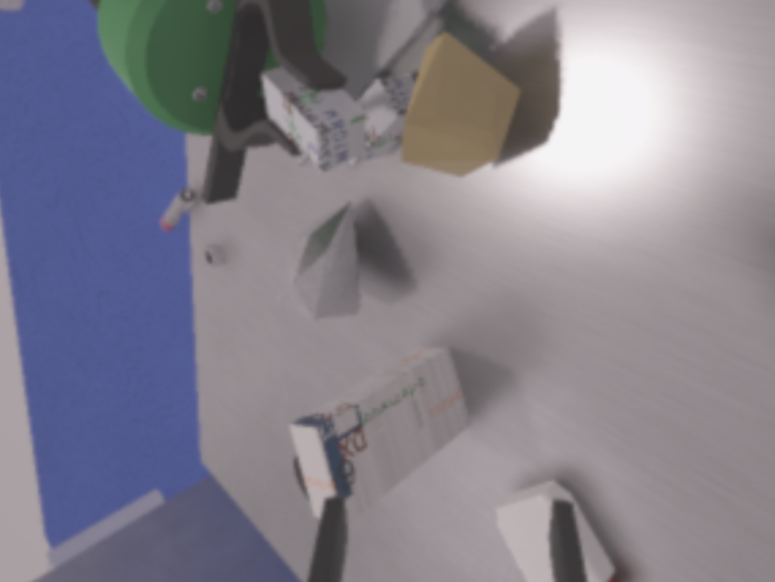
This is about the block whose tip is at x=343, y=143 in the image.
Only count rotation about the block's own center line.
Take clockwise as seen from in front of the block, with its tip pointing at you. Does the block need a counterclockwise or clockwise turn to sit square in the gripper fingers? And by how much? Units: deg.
20 deg clockwise

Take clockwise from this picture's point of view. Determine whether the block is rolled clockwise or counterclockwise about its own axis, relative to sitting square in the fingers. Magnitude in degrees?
20 deg counterclockwise

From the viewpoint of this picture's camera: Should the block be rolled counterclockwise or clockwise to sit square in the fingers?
clockwise
